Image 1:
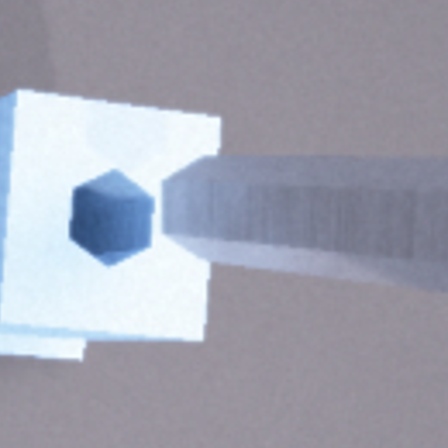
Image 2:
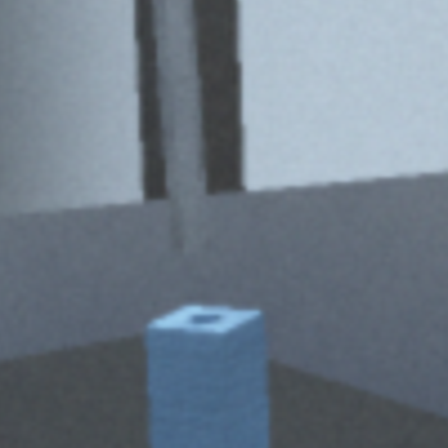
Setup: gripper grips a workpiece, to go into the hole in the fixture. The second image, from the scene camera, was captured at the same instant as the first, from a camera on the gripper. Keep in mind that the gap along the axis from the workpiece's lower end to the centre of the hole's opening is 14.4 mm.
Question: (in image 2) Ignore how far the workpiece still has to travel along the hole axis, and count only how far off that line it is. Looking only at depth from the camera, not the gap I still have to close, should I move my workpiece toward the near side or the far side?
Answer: Toward the near side.
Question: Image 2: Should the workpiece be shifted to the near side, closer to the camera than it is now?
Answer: Yes
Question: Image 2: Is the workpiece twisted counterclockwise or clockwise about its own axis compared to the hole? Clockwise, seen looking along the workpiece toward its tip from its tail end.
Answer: counterclockwise
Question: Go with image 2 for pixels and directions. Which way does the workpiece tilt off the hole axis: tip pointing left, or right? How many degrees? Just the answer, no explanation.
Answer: 2° right
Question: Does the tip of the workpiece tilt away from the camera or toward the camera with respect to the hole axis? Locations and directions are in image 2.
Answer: toward
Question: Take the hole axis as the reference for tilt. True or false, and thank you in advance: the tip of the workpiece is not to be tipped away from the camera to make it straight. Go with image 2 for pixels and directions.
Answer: False
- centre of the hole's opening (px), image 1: (112, 217)
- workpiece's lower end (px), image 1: (202, 207)
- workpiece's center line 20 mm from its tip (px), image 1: (326, 216)
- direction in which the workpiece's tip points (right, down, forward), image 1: [-0.43, -0.12, 0.89]
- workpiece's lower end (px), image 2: (191, 252)
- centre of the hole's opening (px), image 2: (205, 318)
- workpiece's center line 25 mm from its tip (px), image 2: (182, 133)
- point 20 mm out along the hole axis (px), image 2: (201, 226)
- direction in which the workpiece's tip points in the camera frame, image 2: [0.08, 0.99, 0.14]
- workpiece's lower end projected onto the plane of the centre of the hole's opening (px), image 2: (193, 318)
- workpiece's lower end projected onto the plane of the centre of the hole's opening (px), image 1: (141, 218)
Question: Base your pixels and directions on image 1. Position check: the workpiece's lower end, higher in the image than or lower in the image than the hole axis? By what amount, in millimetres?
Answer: 0.5 mm lower
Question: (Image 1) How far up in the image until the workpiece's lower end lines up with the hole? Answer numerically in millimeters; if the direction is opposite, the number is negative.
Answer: 0.5
